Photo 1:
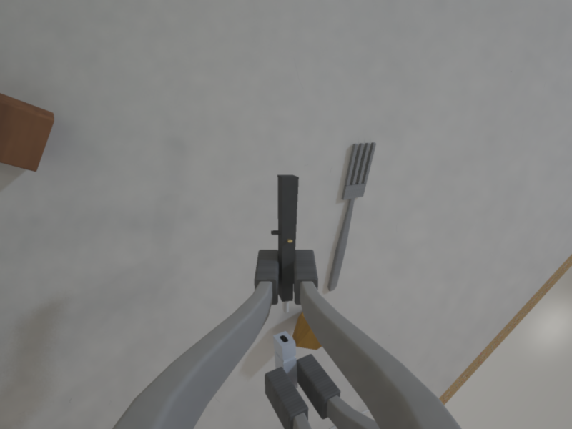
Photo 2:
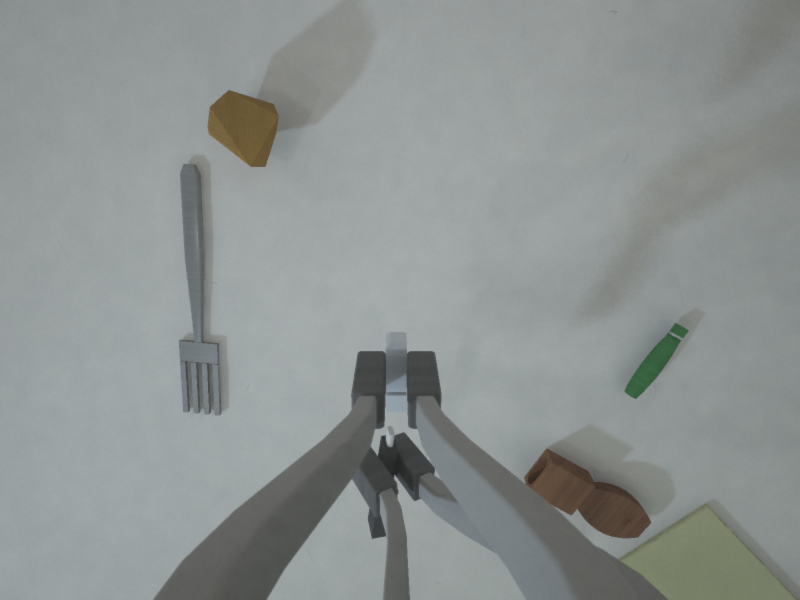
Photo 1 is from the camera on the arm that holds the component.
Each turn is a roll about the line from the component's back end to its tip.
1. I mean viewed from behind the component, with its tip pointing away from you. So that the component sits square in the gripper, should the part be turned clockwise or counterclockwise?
clockwise

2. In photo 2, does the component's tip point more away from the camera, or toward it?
toward
